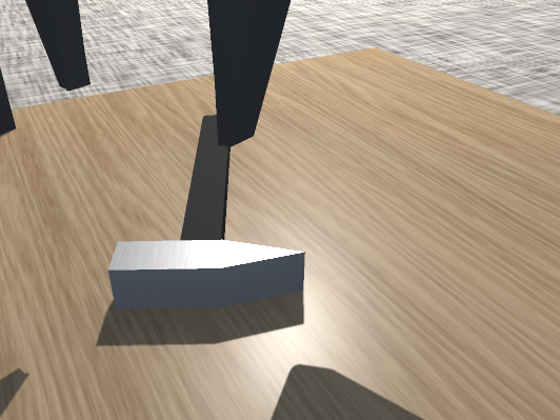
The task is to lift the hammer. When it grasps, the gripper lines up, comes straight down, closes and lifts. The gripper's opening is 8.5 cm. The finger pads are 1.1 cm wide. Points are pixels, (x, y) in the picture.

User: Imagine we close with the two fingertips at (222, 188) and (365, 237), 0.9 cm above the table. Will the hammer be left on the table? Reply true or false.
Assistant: true
